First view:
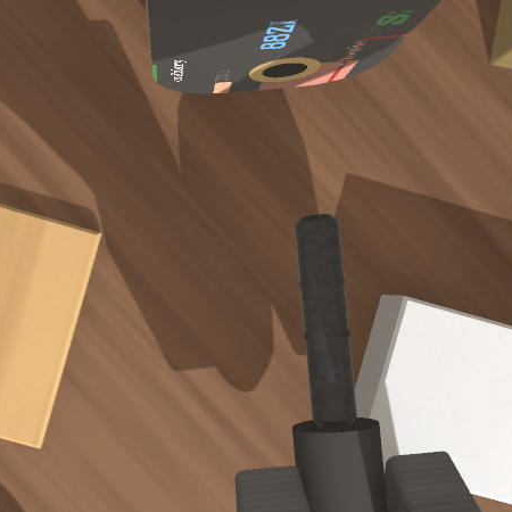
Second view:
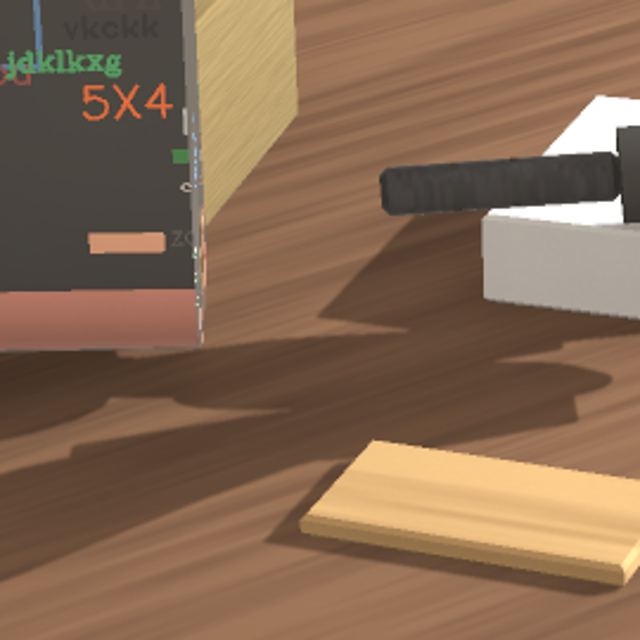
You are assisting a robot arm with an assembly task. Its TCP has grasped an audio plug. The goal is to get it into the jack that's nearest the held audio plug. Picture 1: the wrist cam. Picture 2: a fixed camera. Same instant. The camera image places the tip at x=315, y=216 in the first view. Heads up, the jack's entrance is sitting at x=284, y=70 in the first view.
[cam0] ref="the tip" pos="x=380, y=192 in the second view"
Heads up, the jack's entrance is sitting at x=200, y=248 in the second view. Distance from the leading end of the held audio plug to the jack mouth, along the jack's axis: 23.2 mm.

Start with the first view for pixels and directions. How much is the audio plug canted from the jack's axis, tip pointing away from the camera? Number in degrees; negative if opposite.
3
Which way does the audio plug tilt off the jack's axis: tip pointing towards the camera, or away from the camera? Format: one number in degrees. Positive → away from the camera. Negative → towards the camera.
3
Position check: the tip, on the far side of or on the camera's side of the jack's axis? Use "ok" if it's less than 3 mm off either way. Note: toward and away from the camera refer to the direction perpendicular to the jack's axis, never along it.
camera's side
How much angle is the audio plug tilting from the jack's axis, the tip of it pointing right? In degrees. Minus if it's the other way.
0
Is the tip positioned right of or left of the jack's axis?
right
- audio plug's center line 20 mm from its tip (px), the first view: x=328, y=355
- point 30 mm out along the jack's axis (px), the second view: x=436, y=243
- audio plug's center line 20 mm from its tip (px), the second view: x=539, y=181
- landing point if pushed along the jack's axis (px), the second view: x=198, y=196
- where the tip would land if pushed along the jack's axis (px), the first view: x=301, y=54
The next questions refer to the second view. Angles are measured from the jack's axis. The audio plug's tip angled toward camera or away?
away
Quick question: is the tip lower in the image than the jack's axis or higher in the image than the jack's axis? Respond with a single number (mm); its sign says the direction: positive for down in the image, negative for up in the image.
-6.7
